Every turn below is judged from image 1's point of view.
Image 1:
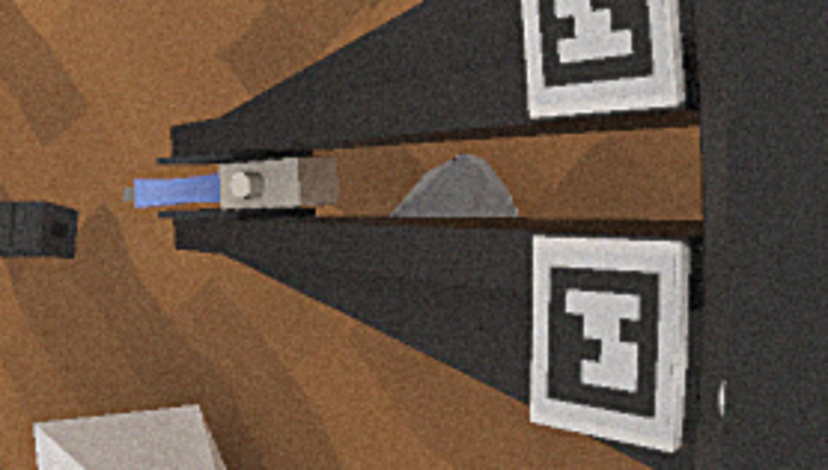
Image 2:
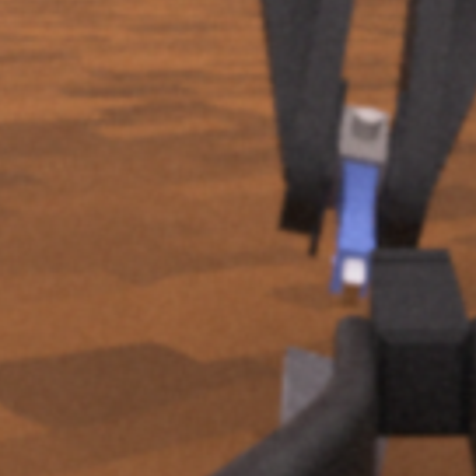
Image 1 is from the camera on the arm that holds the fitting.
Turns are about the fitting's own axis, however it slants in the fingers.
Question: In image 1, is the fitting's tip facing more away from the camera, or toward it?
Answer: Away
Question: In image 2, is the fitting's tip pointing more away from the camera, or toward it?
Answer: Toward
